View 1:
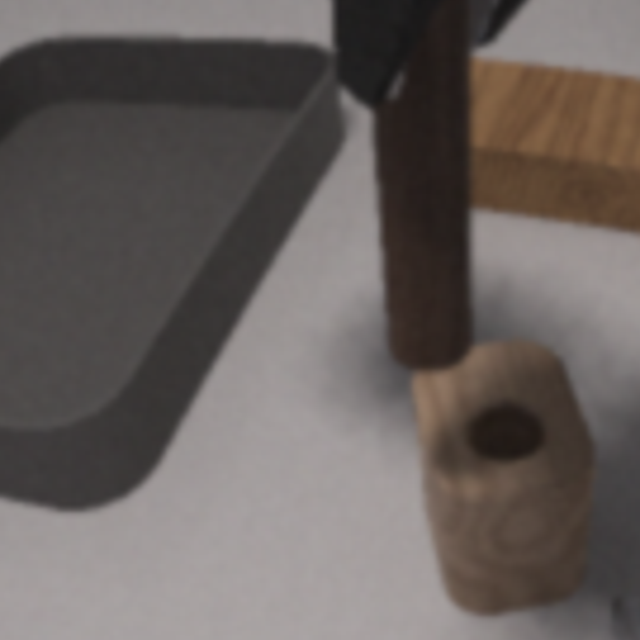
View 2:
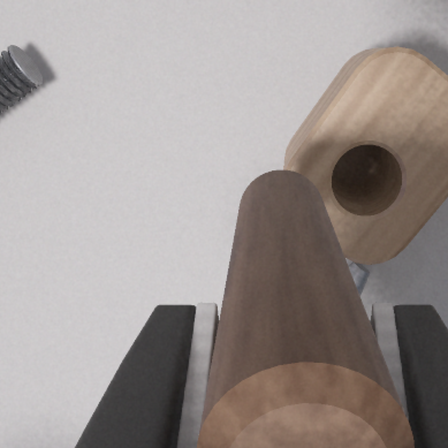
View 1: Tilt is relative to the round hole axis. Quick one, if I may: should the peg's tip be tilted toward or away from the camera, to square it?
Away
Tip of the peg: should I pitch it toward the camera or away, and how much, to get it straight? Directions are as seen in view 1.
Away, 2°
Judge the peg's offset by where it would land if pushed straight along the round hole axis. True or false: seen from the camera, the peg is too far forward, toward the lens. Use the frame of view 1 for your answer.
True
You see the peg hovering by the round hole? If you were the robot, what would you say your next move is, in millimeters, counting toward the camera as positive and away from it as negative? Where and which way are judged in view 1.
-13 mm
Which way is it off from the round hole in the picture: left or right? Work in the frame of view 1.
Left
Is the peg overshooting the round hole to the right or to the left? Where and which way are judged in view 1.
left
